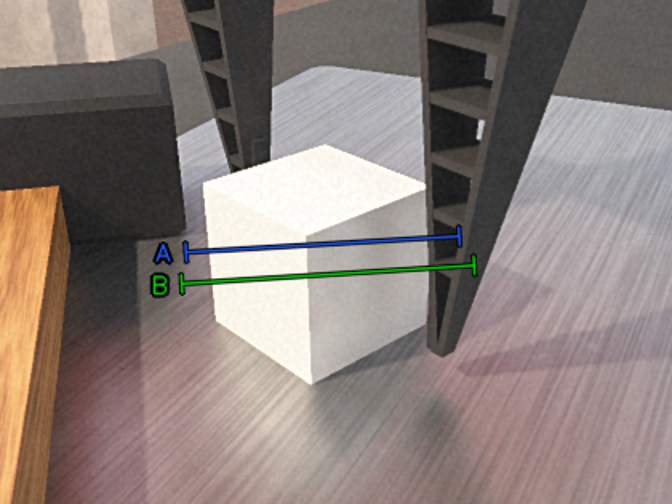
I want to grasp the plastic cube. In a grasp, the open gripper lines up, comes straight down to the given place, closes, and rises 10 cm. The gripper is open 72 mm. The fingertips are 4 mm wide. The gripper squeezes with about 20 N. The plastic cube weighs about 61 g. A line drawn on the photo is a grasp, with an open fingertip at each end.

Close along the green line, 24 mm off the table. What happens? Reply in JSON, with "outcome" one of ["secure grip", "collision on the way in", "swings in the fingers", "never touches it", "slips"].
{"outcome": "slips"}
